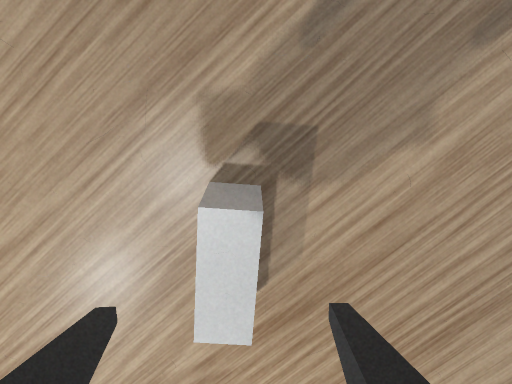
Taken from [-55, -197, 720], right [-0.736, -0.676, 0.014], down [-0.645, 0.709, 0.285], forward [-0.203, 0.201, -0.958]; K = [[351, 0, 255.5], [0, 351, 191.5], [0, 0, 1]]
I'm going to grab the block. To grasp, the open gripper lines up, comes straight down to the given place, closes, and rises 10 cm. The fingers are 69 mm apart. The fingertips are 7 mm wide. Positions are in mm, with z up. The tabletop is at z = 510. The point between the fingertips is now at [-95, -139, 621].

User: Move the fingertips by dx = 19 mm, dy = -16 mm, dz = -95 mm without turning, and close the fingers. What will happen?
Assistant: The fingers miss it, and close on air.

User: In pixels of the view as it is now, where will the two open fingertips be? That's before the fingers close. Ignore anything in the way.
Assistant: [168, 172] and [290, 170]

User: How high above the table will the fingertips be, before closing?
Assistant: 16 mm

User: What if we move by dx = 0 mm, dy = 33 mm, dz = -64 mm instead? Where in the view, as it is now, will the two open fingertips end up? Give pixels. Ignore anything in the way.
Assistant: [123, 278] and [257, 276]

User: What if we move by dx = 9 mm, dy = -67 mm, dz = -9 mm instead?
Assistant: [234, 137] and [459, 134]
